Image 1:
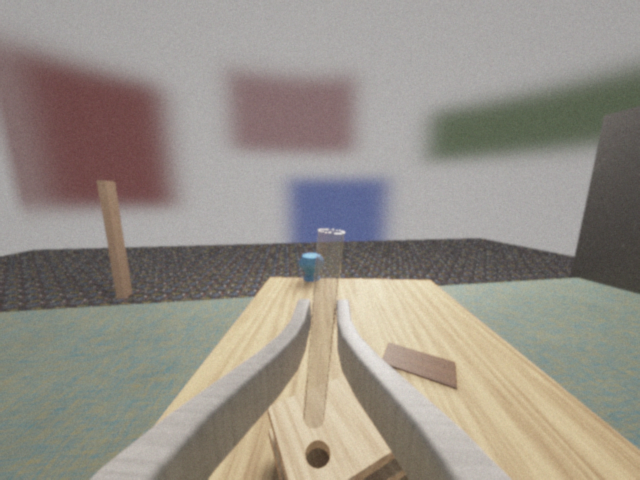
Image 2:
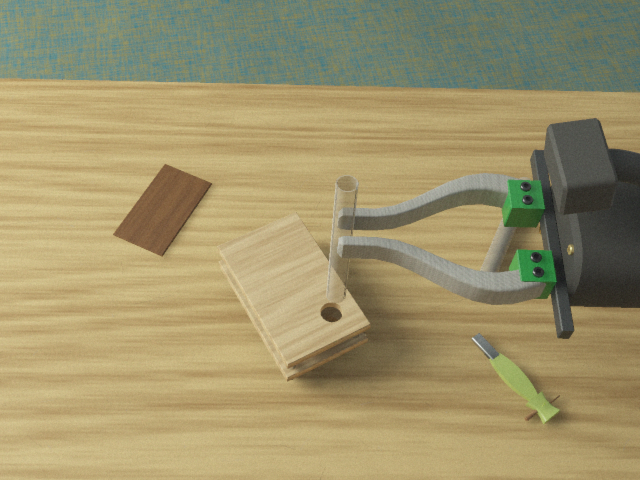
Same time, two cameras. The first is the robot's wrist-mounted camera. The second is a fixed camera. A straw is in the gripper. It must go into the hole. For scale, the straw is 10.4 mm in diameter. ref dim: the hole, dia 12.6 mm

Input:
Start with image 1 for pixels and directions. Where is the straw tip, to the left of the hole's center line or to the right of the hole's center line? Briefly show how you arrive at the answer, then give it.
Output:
Leading end at (313, 417), hole at (317, 453)
Gap along the axis ≈ 22.3 mm
Pushed straight in, it lands at (313, 455)
Its miss has a component of 4.1 px to the left
Scale that way ≈ 2.05 px/mm
Offset = 4.1 / 2.05 = 2.0 mm
Final answer: left
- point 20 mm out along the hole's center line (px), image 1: (317, 419)
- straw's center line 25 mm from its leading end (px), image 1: (318, 370)
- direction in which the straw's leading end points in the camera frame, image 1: [-0.08, 0.98, 0.18]
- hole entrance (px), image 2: (331, 312)
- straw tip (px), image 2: (336, 295)
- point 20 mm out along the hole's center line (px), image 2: (333, 294)
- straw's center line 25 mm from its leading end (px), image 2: (338, 266)
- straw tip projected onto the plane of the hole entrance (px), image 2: (333, 315)
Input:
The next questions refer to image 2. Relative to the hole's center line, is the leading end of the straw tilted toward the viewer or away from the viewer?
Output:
toward
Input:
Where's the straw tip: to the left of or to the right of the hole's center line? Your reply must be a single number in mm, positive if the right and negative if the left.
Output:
+1.3
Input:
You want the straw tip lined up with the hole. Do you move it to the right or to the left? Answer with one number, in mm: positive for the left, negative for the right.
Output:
+1.3
